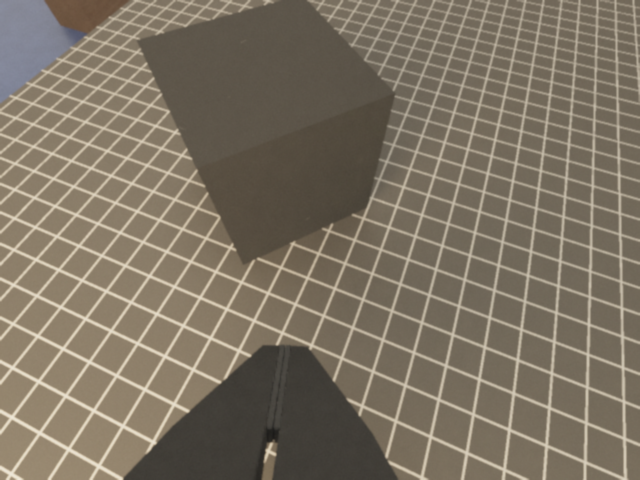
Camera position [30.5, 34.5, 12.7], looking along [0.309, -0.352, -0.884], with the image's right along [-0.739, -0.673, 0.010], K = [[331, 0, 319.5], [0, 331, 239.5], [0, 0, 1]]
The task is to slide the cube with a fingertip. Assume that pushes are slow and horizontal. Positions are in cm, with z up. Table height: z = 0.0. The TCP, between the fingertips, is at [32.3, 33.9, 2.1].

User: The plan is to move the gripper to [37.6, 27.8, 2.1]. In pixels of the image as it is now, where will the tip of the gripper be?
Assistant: [299, 152]

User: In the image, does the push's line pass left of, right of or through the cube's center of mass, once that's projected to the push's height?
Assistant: Right of it

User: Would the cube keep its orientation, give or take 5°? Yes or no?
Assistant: No

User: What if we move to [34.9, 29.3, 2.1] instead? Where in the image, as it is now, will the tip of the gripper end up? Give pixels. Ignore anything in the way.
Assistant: [322, 212]

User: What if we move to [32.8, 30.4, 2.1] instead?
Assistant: [348, 265]

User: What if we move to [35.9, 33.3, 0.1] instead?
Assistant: [237, 286]

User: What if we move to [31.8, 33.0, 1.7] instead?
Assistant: [317, 343]
